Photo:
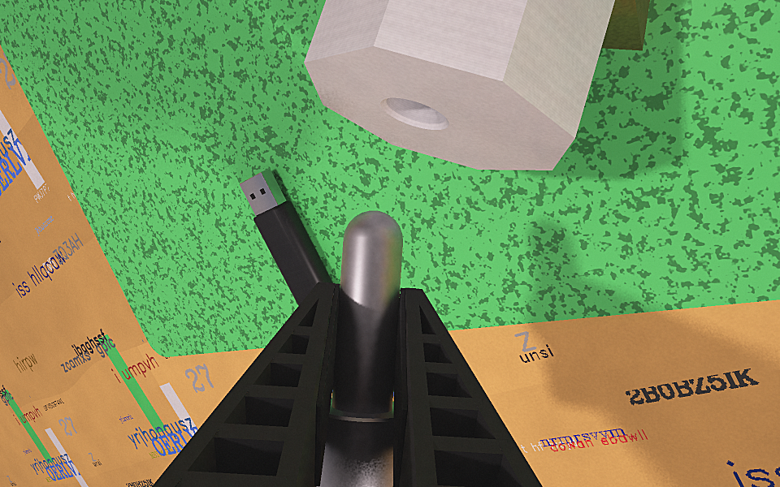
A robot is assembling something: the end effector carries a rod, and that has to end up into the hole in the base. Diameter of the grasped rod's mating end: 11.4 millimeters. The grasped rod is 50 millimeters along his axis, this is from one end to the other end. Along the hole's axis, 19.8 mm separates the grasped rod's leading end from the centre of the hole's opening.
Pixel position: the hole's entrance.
(414, 114)
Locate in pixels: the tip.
(375, 211)
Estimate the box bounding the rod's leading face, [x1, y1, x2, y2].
[369, 210, 381, 211]
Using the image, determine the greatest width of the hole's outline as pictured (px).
62
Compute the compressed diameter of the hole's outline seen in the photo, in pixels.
21
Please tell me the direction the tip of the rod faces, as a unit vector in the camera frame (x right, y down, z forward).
[0.07, -1.00, 0.06]
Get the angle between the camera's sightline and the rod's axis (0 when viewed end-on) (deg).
83.7
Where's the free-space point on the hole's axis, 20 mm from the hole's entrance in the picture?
(382, 212)
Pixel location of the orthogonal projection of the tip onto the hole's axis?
(382, 211)
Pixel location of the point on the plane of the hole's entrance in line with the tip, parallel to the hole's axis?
(406, 115)
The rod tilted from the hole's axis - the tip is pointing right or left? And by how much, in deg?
14.2° left
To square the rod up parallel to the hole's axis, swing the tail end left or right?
Left
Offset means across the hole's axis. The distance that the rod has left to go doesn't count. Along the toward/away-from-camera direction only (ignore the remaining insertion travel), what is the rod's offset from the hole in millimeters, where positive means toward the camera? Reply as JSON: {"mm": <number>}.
{"mm": -2}
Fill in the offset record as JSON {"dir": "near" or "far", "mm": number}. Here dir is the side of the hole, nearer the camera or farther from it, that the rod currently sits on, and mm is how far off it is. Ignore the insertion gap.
{"dir": "far", "mm": 2}
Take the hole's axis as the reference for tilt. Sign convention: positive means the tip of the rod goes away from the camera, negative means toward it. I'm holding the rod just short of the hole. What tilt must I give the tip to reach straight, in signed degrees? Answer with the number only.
3.3
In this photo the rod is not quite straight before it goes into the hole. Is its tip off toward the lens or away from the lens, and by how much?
Toward the lens, 3.3°
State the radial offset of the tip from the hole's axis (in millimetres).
3
